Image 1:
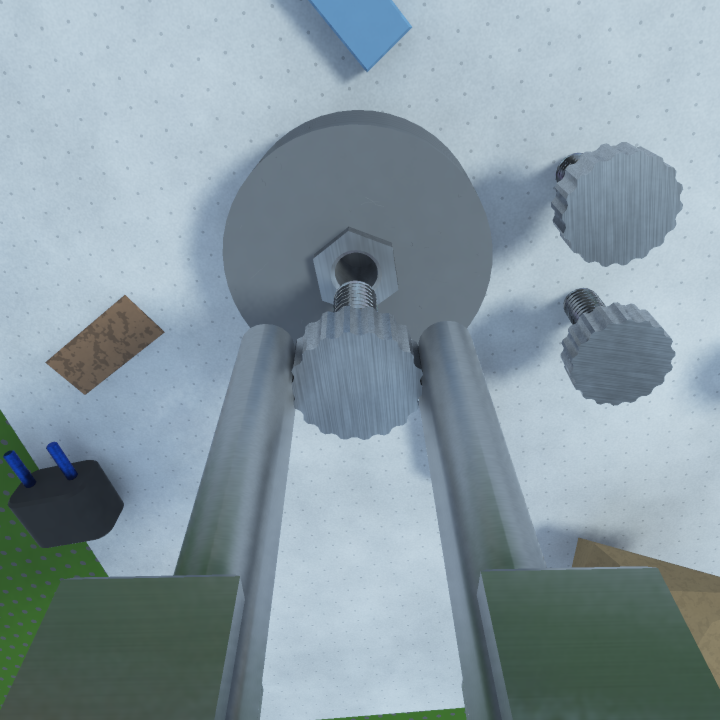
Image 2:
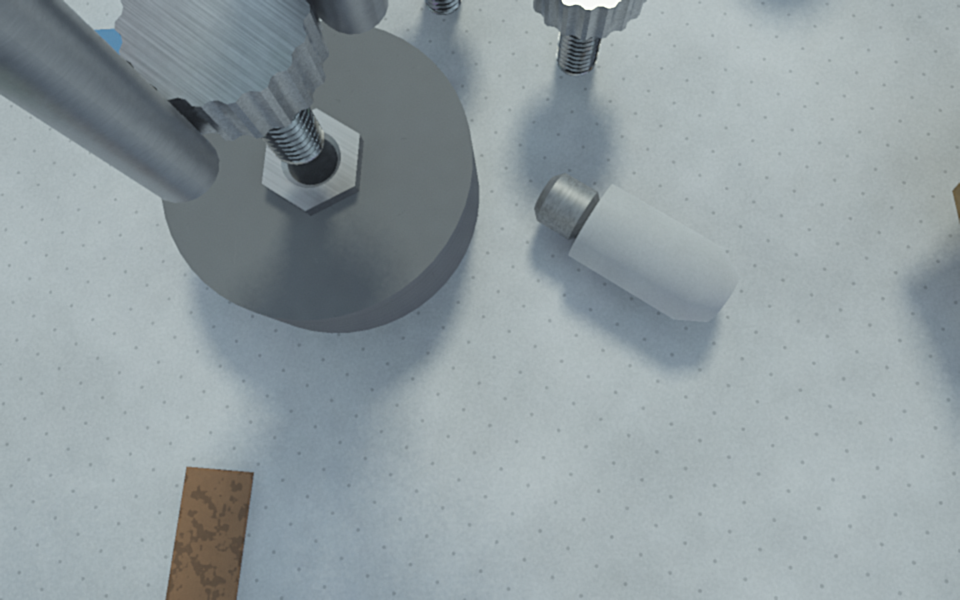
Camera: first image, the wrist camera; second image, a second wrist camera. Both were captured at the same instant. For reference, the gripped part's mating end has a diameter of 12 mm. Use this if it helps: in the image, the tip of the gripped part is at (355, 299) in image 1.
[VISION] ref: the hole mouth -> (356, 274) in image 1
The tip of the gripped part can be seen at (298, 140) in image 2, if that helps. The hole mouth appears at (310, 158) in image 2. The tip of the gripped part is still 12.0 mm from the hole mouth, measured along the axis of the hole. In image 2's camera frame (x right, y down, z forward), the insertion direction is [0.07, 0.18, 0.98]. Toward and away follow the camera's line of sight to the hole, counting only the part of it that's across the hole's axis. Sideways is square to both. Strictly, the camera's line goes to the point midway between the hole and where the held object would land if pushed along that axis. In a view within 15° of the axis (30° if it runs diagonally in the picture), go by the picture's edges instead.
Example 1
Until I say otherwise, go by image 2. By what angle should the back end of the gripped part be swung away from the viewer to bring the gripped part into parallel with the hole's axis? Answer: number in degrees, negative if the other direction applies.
2.5
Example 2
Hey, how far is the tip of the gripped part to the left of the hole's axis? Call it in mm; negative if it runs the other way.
0
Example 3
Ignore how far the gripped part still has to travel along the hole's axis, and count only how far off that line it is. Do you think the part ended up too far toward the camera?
Yes
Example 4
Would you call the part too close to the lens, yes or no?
Yes
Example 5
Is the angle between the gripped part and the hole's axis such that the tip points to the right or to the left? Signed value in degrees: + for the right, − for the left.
-2.8
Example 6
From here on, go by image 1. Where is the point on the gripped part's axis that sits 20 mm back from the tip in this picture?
(355, 338)
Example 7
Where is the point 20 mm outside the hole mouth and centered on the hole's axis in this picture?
(353, 305)
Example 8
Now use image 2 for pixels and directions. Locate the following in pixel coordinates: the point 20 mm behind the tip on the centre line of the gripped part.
(263, 91)
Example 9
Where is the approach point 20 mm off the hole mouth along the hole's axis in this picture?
(275, 117)
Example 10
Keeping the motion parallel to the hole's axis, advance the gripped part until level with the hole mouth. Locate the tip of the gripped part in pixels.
(317, 163)
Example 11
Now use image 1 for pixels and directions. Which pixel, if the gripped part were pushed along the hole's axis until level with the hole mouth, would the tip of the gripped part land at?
(356, 281)
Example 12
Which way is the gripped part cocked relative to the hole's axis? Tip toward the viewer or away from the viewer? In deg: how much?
2.6° toward
